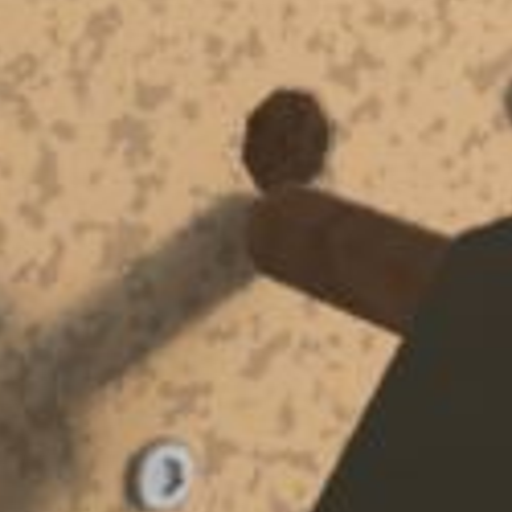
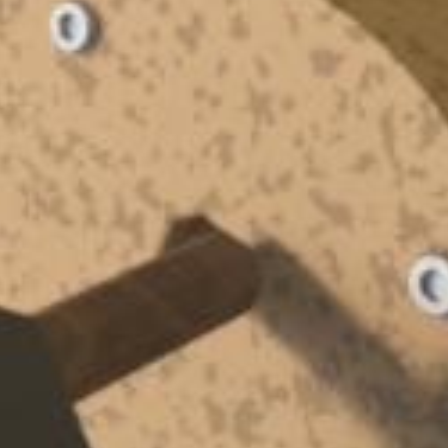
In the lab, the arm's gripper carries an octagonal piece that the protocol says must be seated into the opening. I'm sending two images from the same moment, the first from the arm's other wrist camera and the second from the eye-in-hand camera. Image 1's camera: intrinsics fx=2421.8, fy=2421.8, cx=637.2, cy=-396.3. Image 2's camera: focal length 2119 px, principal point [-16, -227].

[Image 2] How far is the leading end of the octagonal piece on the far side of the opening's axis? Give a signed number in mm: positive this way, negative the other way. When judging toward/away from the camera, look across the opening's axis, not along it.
-7
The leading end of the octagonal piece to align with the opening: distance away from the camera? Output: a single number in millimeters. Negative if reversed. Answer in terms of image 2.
7
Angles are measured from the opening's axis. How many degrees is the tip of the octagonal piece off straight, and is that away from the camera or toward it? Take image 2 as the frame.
4.6°, away from the camera
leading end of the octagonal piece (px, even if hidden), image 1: [285, 229]
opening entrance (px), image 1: [289, 143]
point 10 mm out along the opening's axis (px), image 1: [363, 155]
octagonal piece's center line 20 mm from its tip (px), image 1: [407, 278]
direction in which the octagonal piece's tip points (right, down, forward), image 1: [-0.56, 0.04, 0.83]
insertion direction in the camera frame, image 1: [-0.69, 0.07, 0.72]
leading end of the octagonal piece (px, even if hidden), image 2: [227, 272]
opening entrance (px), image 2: [195, 262]
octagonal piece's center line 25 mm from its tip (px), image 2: [68, 350]
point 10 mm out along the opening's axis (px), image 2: [125, 275]
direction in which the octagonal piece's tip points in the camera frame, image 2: [0.60, -0.07, 0.79]
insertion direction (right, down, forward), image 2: [0.70, 0.05, 0.72]
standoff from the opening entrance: 4 mm
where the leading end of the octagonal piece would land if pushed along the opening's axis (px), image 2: [253, 267]
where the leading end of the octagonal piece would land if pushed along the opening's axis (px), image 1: [257, 223]
